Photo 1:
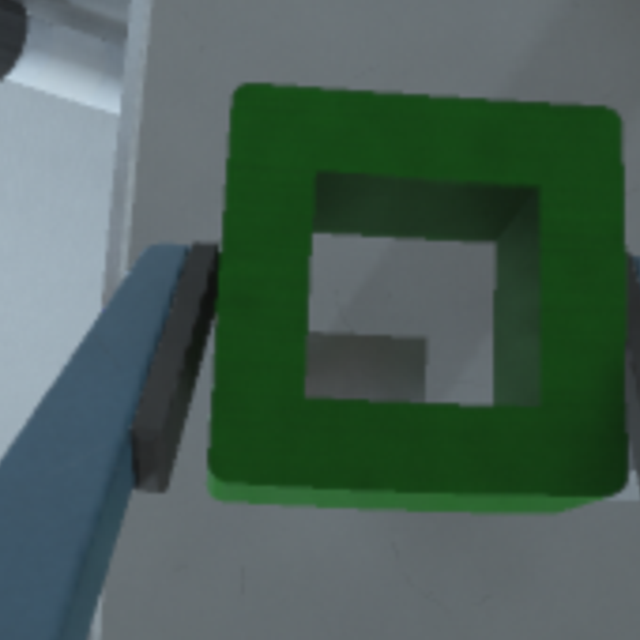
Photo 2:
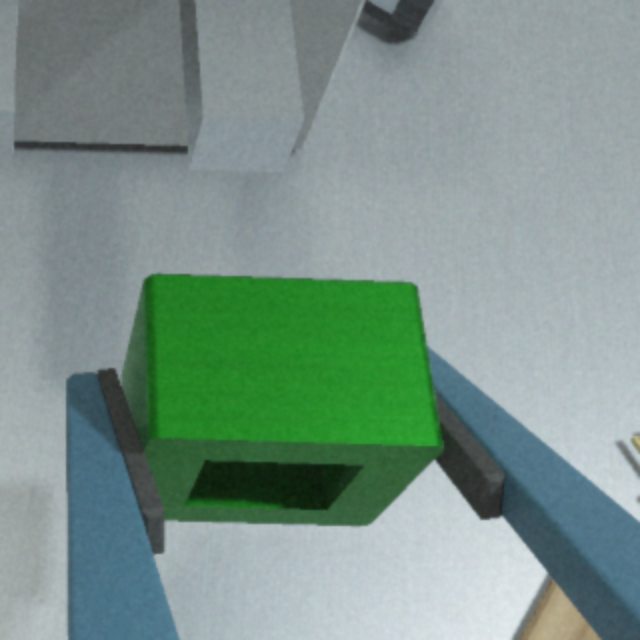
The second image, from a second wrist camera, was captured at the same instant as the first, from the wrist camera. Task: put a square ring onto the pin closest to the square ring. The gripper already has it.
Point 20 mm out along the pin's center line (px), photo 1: (388, 358)
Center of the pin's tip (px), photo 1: (362, 395)
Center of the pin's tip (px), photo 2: (244, 145)
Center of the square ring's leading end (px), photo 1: (394, 334)
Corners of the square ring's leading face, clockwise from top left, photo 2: (144, 271), (421, 280), (350, 383), (120, 376)

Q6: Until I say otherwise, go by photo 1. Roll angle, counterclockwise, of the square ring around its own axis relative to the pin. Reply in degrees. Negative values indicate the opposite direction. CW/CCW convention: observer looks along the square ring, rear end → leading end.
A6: 0
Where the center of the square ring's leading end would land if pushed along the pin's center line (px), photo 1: (364, 380)
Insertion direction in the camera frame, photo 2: [0.01, -0.85, 0.52]
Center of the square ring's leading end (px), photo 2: (257, 332)
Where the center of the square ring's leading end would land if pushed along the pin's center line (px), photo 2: (241, 151)

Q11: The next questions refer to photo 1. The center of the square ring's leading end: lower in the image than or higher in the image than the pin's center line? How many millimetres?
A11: Higher, 1.4 mm

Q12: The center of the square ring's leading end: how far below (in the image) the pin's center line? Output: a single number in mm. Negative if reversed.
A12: -1.4
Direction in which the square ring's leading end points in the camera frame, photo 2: [0.02, -0.85, 0.52]
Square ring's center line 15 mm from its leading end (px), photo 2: (268, 474)
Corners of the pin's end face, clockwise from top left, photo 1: (302, 331), (426, 337), (424, 460), (296, 454)
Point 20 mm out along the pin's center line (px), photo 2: (259, 306)
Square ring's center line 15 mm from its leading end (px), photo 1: (423, 292)
